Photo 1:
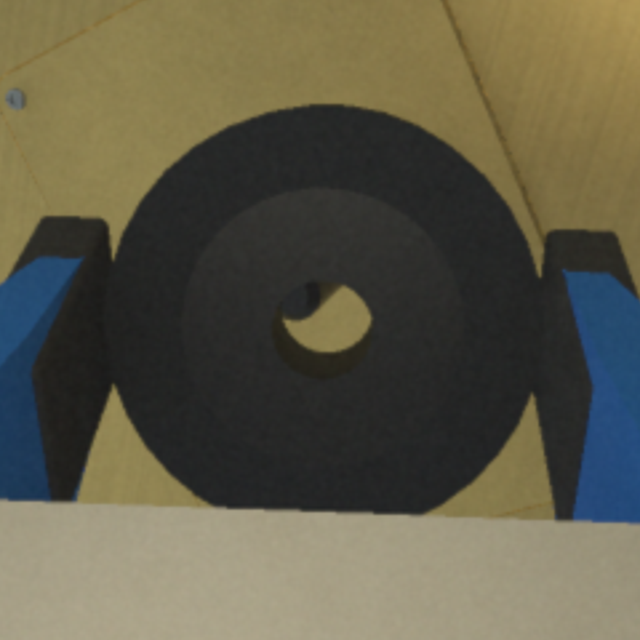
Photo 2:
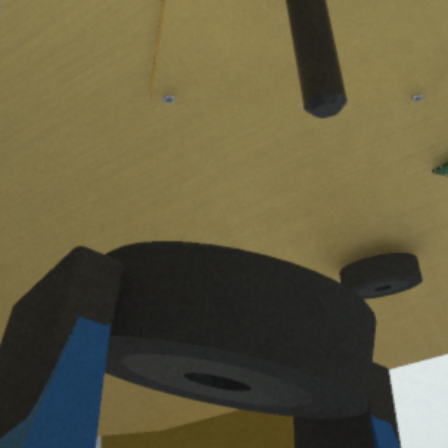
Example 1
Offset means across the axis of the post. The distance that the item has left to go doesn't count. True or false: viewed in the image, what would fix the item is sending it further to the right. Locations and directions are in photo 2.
True

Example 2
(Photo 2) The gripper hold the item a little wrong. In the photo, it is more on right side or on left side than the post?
Left side

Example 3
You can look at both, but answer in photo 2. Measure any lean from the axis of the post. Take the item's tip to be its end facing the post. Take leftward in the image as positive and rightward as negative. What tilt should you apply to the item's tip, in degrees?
18°

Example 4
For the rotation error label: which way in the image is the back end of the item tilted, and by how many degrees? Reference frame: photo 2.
Left, 18°

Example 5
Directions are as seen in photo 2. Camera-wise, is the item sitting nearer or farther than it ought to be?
nearer

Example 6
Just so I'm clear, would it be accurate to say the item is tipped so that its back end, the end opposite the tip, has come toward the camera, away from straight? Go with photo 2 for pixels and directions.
Yes
